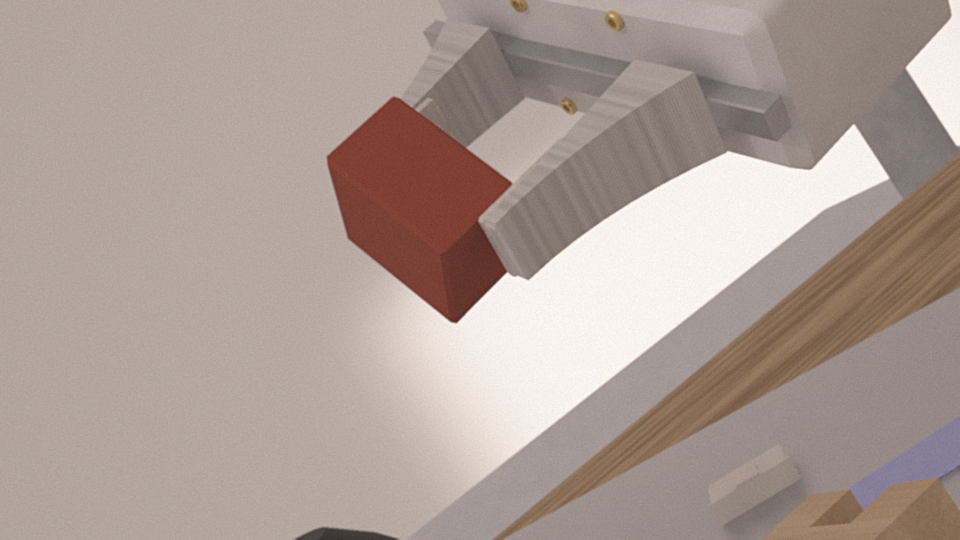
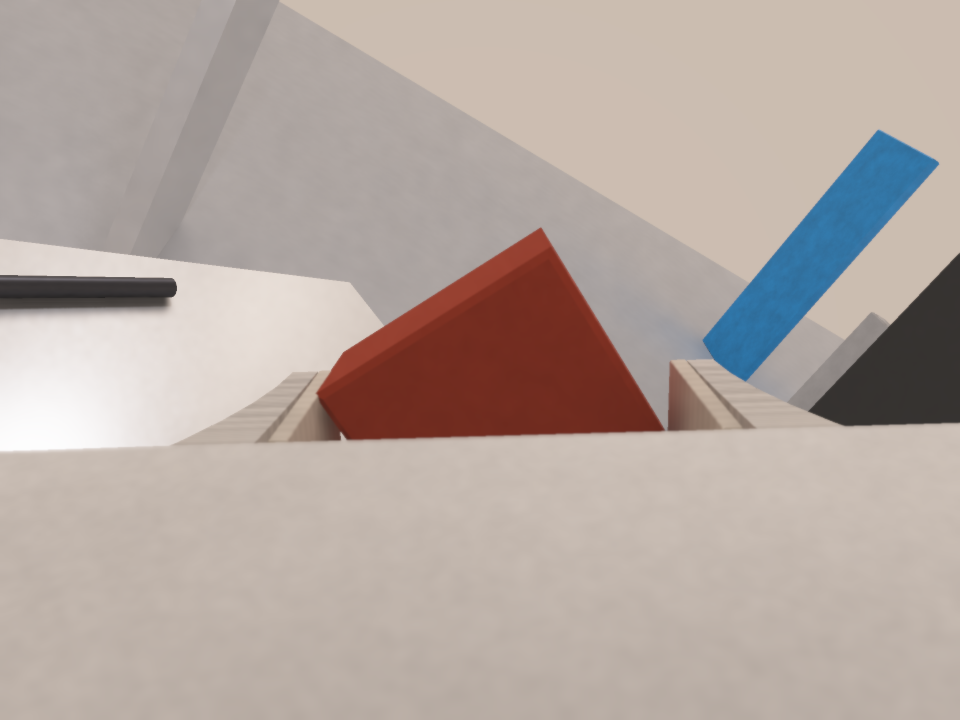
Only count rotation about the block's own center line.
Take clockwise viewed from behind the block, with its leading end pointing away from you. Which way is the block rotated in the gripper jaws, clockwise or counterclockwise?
counterclockwise
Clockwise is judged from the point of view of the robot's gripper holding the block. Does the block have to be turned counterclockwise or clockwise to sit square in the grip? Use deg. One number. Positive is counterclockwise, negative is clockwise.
-30.4
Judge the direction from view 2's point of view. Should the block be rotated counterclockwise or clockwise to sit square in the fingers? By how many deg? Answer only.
30.4 degrees clockwise
